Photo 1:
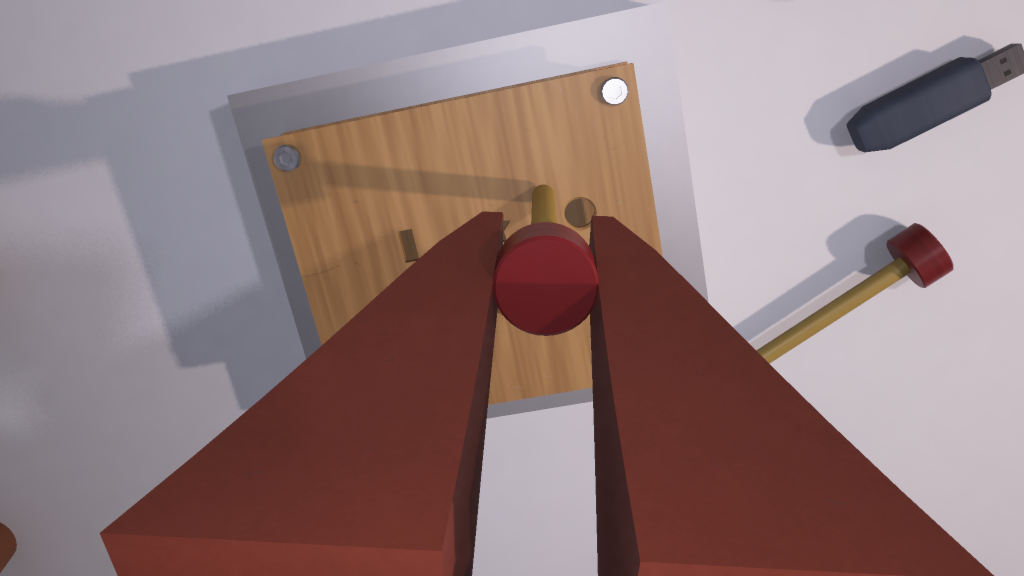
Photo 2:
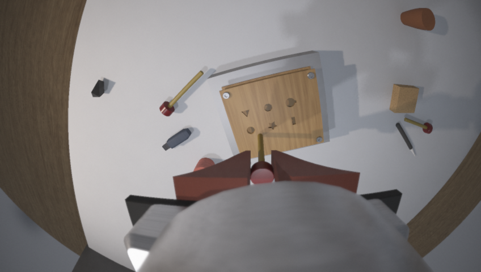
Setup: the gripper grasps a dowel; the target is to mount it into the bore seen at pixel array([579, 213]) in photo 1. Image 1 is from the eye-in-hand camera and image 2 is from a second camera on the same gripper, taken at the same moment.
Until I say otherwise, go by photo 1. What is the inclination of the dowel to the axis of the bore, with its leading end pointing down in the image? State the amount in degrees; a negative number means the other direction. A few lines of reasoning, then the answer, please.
Leading end at x=543, y=194
50 mm back along its center line: x=544, y=253
If it were straight, that would be at x=541, y=244
The difference has a component of 8.7 px down in the image
At about 5.2 px/mm, that's 8.7 / 5.2 = 1.7 mm
Its rear end leans asin(1.7 / 50) = 2° that way, so its leading end points up in the image
Answer: -2

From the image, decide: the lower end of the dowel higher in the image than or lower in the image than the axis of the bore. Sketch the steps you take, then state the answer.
Leading end at x=543, y=194, bore at x=579, y=213
Gap along the axis ≈ 2.3 mm
Pushed straight in, it lands at x=543, y=193
Its miss has a component of 20.3 px up in the image
Scale that way ≈ 3.93 px/mm
Offset = 20.3 / 3.93 = 5.2 mm
Answer: Higher

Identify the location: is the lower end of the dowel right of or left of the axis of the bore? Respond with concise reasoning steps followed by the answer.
Leading end at x=543, y=194, bore at x=579, y=213
Gap along the axis ≈ 2.3 mm
Pushed straight in, it lands at x=543, y=193
Its miss has a component of 36.4 px left
Scale that way ≈ 3.99 px/mm
Offset = 36.4 / 3.99 = 9.1 mm
Answer: Left
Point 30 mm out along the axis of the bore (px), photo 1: x=584, y=242
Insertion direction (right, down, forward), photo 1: [0.04, -0.30, 0.95]
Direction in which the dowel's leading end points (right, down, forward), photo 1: [0.03, -0.33, 0.94]
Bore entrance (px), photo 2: x=251, y=130
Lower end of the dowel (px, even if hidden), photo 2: x=260, y=135
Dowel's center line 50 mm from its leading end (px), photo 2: x=261, y=162
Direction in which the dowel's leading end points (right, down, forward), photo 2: [0.06, -0.44, 0.90]
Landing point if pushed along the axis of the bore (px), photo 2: x=260, y=134

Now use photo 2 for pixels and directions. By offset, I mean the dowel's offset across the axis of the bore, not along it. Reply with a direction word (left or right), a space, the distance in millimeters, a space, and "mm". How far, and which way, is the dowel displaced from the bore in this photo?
right 9.2 mm

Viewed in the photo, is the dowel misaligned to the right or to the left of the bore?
Right
